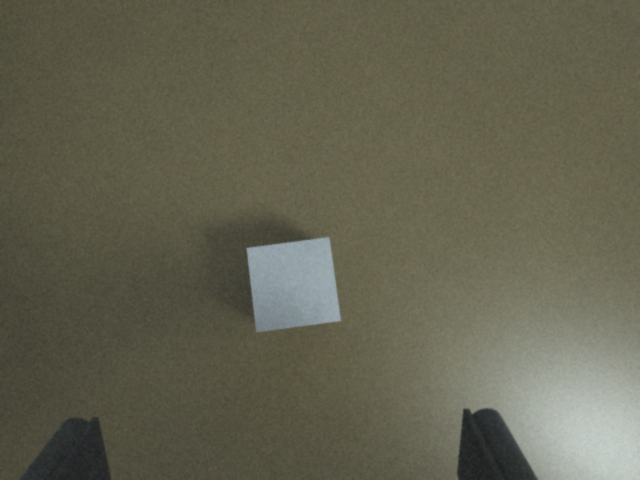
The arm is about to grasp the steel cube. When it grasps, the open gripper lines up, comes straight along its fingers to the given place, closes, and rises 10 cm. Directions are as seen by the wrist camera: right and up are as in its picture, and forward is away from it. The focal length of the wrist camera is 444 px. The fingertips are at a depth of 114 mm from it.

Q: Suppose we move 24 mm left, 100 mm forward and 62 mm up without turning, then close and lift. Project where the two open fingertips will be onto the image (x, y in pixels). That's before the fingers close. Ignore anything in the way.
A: (156, 223) and (345, 219)

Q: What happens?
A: It slips out as the fingers close.
